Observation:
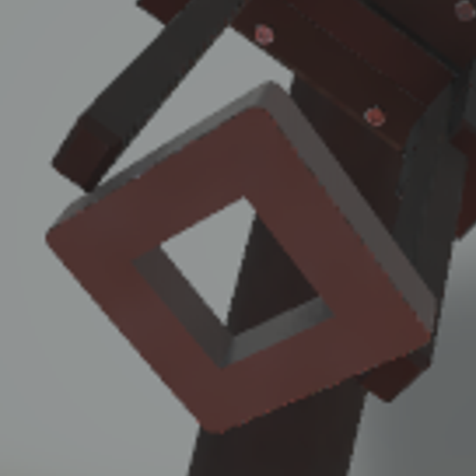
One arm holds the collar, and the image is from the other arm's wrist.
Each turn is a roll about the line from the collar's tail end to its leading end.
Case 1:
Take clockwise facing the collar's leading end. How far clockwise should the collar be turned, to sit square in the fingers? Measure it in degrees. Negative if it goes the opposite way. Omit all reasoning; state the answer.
-19
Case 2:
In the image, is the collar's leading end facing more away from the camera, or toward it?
toward
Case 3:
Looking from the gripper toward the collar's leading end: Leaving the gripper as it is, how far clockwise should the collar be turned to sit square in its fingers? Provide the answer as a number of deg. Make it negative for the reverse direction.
19
